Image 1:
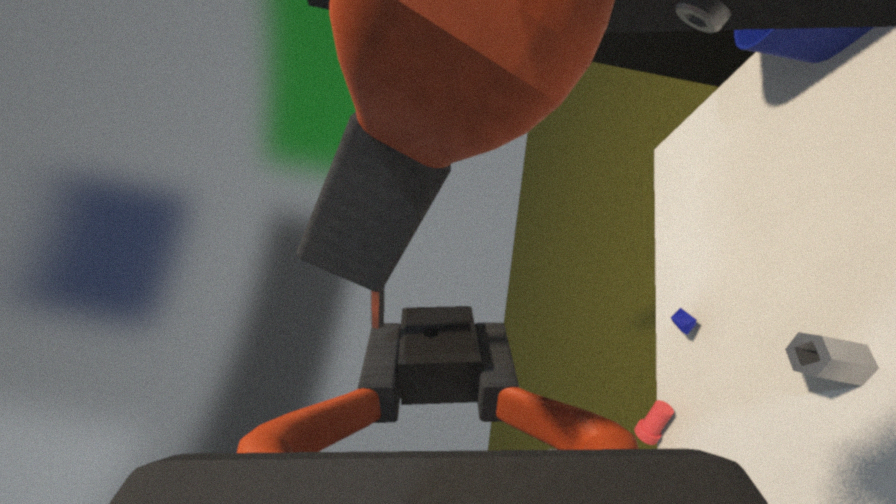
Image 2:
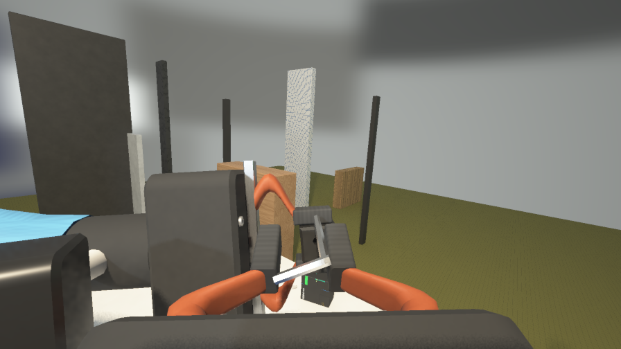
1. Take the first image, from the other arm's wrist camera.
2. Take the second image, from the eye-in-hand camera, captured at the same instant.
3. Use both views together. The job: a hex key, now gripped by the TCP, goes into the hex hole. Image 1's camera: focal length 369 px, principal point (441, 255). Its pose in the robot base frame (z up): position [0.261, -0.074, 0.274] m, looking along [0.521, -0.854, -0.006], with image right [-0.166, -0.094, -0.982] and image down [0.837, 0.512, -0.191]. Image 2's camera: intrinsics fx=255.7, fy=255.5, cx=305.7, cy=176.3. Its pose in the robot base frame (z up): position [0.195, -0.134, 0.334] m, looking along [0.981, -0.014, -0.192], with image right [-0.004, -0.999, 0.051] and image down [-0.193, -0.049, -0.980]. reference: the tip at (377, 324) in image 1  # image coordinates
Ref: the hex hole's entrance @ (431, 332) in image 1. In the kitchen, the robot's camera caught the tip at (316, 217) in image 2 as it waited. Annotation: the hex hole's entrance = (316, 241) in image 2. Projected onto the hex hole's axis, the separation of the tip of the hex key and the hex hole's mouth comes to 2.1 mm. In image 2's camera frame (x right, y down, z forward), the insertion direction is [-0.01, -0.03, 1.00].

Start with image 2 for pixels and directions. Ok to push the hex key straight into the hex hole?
No. Tilt the hex key's rear end 5.4° up in the image, pivoting on its tip. Turn it 15.6° clockwise, as seen from its rear end. Shift the hex key 13.4 mm down in the image. Then slide it straight in.
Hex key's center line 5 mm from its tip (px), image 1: (377, 309)
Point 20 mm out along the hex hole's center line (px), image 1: (429, 265)
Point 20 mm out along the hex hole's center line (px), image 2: (318, 253)
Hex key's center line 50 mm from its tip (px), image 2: (324, 258)
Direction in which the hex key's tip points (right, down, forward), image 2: [-0.02, -0.12, 0.99]
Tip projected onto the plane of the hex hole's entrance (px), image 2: (316, 217)
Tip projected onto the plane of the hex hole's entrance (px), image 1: (378, 331)
